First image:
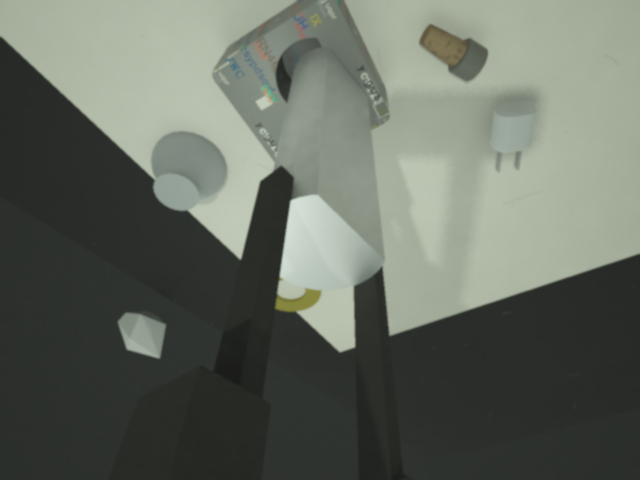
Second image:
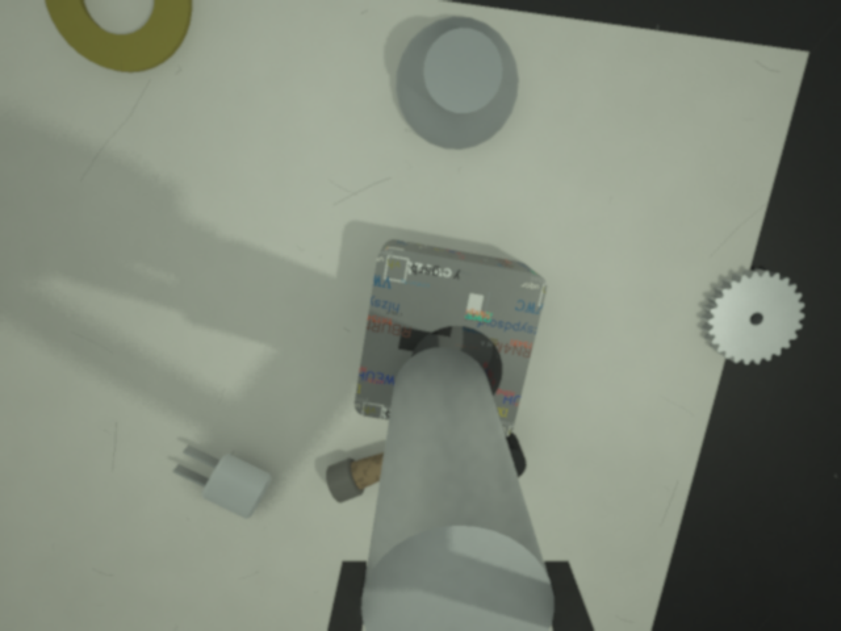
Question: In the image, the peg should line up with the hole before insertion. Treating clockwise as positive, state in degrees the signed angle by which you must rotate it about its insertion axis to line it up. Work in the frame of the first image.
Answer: +10°

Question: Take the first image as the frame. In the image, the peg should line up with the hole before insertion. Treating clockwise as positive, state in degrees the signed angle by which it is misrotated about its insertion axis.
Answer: -10°

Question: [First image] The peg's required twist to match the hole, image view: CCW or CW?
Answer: CW

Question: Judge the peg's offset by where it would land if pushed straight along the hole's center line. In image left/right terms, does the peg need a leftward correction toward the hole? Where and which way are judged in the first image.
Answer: Yes

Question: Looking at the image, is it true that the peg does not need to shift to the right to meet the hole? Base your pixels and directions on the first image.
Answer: Yes

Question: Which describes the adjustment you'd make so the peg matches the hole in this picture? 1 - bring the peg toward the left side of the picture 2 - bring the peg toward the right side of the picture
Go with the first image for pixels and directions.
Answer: 1
